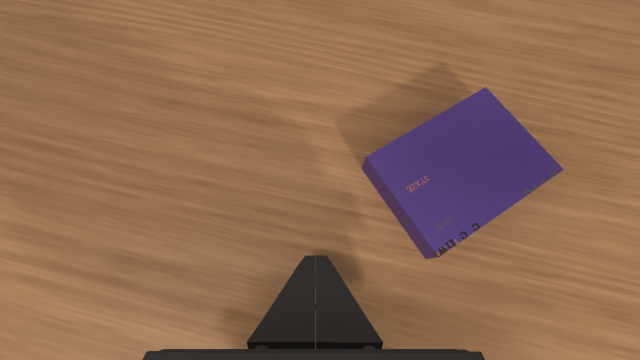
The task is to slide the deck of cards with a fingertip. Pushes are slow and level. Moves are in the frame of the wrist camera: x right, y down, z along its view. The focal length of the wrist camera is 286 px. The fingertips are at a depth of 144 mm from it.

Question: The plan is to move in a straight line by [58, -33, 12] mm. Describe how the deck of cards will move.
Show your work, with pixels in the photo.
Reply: The push goes from [315, 257] to [422, 190].
In the photo, it goes mostly right.
The center of mass is at [457, 168].
The push's line passes through the center of mass.
Pushing right, through the center of mass, slides it with almost no turn.
Answer: It slides along with almost no turn.
